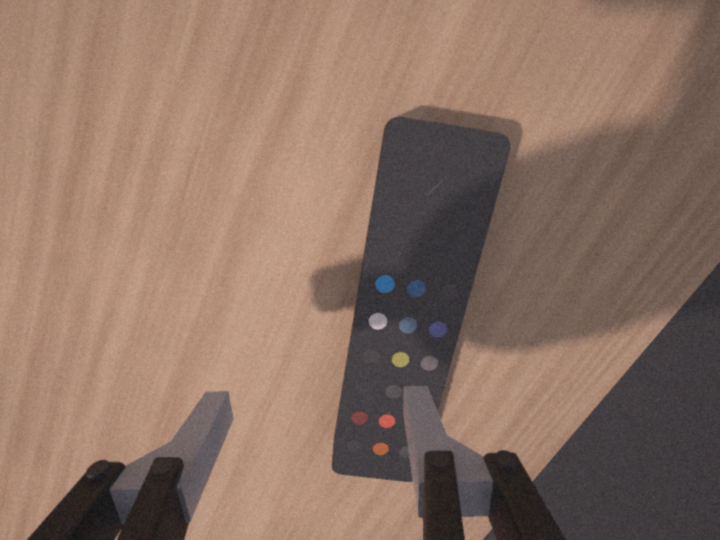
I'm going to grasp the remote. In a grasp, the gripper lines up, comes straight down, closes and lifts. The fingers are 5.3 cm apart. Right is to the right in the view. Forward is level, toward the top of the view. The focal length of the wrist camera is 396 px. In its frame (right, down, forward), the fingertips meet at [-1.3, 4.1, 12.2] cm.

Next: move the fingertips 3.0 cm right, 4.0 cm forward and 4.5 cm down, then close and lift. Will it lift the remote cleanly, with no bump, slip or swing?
No

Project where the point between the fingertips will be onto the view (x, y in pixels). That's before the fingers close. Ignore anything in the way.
[404, 237]

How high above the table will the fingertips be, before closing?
1.1 cm

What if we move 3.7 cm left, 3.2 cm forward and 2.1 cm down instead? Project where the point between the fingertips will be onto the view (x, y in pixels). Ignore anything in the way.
[206, 280]

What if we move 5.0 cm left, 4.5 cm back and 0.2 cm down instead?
[181, 502]
